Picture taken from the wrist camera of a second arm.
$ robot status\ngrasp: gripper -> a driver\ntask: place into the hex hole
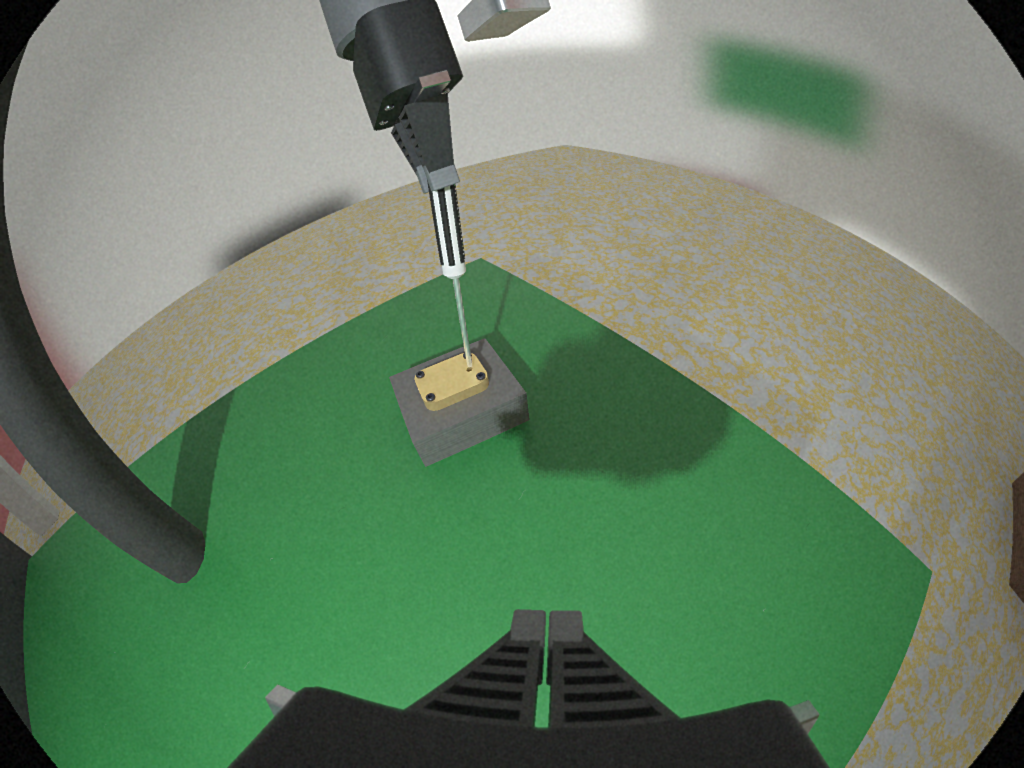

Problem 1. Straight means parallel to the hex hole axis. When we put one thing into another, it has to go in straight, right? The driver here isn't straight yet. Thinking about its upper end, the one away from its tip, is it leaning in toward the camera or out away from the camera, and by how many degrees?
Out away from the camera, 4 degrees.
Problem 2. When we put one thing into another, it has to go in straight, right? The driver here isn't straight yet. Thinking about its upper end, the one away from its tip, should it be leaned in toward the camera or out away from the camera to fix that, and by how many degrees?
In toward the camera, 4 degrees.
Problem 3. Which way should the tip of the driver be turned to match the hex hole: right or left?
Right
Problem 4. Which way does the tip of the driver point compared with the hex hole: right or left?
Left
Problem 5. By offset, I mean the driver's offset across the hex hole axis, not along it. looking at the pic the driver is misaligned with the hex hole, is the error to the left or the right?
to the right
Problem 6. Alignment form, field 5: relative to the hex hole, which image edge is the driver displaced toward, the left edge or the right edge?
Right edge
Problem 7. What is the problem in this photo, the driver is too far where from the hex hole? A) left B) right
B
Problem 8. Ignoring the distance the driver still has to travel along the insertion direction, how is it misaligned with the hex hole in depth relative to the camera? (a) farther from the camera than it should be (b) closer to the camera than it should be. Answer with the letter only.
a
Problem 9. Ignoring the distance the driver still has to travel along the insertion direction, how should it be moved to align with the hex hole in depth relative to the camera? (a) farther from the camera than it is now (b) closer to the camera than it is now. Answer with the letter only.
b
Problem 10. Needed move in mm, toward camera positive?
2.1 mm
